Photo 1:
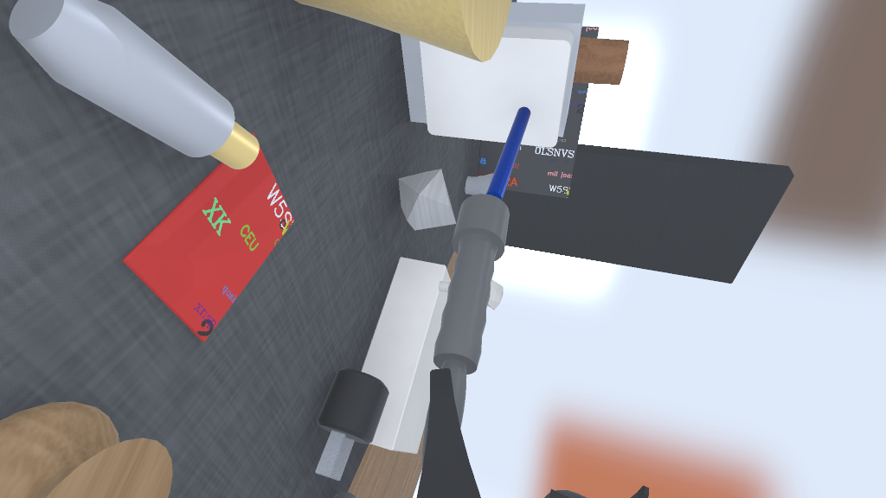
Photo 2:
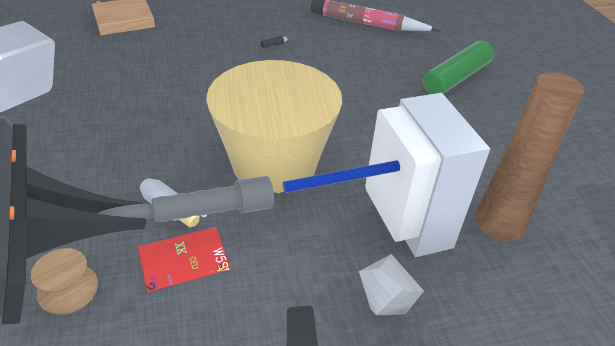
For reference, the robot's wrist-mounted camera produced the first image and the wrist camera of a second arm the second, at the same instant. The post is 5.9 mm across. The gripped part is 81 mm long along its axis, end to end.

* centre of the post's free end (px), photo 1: (493, 198)
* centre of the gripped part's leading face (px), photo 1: (484, 212)
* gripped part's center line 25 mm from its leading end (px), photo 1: (473, 268)
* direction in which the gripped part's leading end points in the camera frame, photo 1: [0.20, -0.73, 0.65]
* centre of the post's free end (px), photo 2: (284, 187)
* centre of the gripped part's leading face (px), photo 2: (269, 192)
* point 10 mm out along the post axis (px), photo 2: (265, 190)
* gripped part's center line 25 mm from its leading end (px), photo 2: (220, 199)
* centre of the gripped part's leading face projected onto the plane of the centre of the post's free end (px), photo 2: (284, 189)
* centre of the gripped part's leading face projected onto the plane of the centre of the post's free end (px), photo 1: (490, 198)
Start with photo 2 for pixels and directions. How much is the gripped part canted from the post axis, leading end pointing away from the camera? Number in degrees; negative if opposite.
+6
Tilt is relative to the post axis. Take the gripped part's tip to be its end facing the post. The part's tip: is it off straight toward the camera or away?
Away, by 6°.
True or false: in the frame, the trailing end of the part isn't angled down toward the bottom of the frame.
True
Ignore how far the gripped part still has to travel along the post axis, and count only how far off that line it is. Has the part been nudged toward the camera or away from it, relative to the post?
Away from it
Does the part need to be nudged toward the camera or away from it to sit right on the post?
Toward it
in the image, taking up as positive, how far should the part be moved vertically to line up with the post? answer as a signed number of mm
+0.9 mm
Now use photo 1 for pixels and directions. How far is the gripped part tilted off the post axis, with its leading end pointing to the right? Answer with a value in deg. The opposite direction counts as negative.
-6
